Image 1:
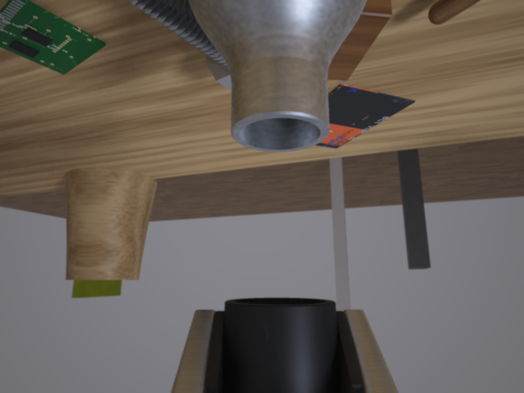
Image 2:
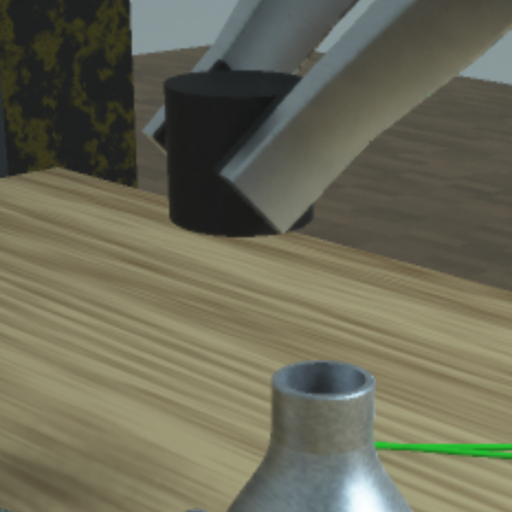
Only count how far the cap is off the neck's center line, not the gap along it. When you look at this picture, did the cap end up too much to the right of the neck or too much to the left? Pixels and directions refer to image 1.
left
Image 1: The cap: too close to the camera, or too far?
Too far
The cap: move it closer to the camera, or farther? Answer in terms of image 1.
Closer
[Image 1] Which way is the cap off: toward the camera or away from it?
Away from the camera, 19.3 mm.
